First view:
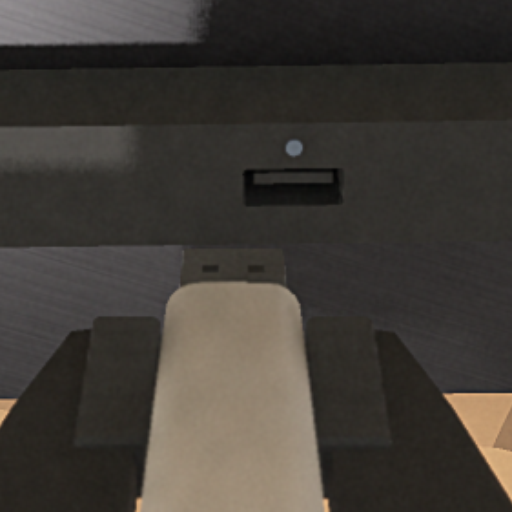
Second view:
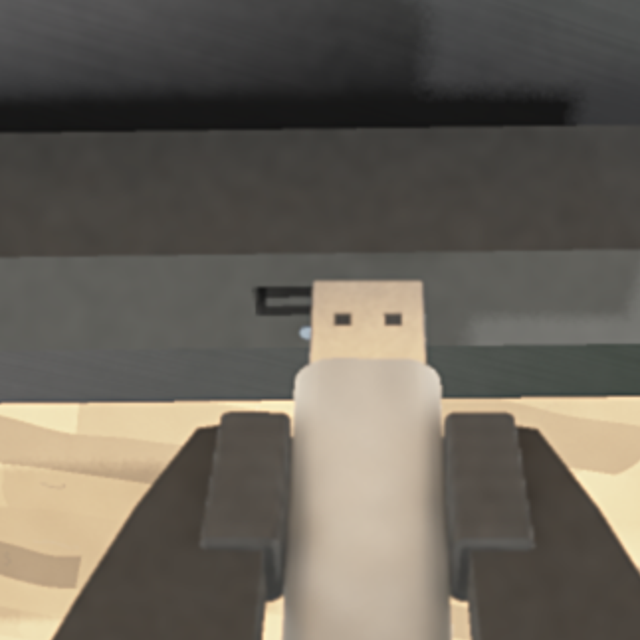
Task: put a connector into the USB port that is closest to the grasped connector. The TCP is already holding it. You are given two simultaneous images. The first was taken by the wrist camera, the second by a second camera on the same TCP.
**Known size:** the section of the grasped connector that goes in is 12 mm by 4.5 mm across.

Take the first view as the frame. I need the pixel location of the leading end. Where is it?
(233, 265)
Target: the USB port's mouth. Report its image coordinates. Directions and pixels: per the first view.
(293, 187)
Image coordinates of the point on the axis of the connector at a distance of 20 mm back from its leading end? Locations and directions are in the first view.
(233, 348)
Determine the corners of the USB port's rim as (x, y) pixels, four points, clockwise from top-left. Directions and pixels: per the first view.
(242, 169), (344, 167), (343, 205), (243, 206)
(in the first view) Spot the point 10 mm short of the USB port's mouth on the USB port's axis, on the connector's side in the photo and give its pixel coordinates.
(297, 222)
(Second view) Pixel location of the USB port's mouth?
(305, 301)
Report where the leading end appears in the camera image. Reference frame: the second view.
(368, 293)
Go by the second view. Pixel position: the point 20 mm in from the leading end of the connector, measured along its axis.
(367, 443)
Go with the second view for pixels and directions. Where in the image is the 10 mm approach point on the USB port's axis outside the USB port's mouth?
(302, 364)
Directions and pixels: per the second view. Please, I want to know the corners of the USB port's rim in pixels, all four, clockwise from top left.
(251, 286), (357, 285), (358, 314), (255, 315)
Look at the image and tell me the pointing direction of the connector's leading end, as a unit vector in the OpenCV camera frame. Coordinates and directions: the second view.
[0.00, -0.77, 0.64]
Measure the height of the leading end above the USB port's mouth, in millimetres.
6.2 mm
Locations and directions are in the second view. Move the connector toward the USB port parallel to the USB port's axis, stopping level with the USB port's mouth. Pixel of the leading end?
(368, 255)
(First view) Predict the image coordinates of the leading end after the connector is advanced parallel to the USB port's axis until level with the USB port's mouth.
(233, 242)
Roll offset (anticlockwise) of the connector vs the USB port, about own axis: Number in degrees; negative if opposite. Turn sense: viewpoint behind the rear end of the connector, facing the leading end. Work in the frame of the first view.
-1
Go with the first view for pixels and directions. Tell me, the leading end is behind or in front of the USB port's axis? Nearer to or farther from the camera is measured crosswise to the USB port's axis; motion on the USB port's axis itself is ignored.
behind
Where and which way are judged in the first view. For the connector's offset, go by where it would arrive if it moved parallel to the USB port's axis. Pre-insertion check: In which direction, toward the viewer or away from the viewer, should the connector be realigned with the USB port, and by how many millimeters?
Toward the viewer, 7.1 mm
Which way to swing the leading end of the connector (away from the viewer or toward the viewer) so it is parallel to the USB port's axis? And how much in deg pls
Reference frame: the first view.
toward, 2 degrees
